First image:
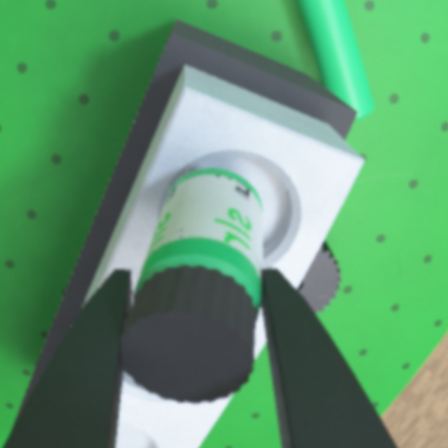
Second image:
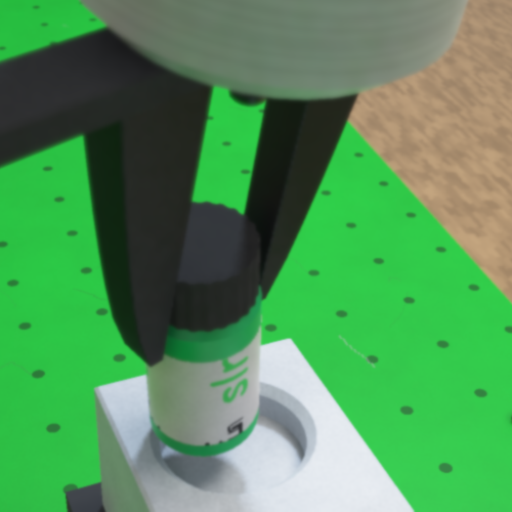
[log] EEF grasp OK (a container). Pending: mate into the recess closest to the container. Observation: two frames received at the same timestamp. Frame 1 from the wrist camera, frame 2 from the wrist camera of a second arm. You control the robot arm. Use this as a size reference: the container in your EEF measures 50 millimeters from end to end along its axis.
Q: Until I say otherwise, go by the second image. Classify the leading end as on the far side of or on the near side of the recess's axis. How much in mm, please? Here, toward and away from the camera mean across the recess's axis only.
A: Far side, 0.5 mm
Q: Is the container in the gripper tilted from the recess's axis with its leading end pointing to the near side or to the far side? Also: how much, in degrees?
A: Far side, 10.3°
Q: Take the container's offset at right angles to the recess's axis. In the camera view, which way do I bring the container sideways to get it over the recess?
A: To the right
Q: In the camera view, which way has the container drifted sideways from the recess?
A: To the left
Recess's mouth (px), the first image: [230, 218]
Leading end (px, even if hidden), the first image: [214, 207]
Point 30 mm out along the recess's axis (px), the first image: [241, 280]
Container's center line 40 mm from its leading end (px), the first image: [193, 320]
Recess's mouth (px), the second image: [233, 433]
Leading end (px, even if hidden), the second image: [204, 417]
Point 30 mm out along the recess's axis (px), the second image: [235, 317]
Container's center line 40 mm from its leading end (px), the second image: [200, 281]
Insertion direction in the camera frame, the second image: [-0.04, 0.84, 0.54]
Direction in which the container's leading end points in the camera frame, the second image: [-0.04, 0.73, 0.68]
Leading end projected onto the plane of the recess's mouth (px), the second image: [204, 431]
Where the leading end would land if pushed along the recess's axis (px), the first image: [213, 201]
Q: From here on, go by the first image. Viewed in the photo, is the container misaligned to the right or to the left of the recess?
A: Left
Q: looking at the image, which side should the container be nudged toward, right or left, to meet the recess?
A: right
